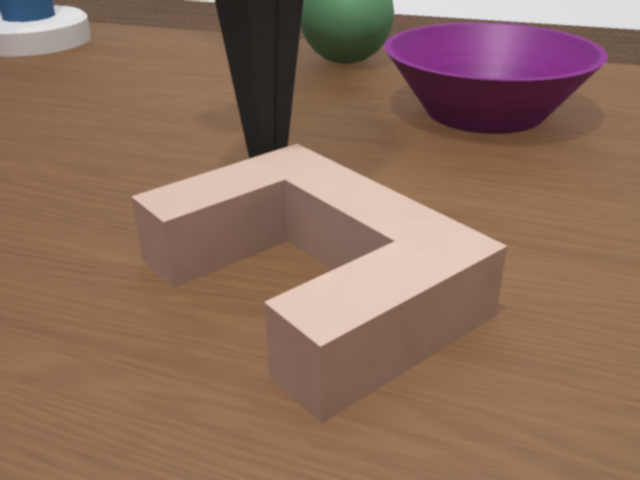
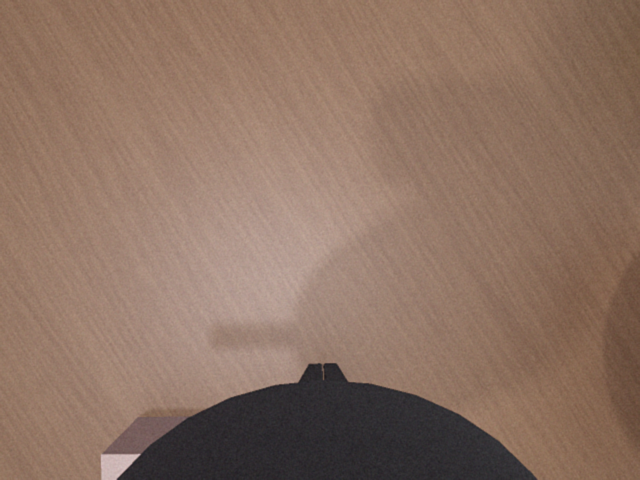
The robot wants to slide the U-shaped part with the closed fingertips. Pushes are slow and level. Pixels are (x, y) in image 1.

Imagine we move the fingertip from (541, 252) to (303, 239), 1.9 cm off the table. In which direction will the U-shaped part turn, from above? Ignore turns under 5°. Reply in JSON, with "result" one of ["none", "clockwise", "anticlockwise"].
{"result": "clockwise"}
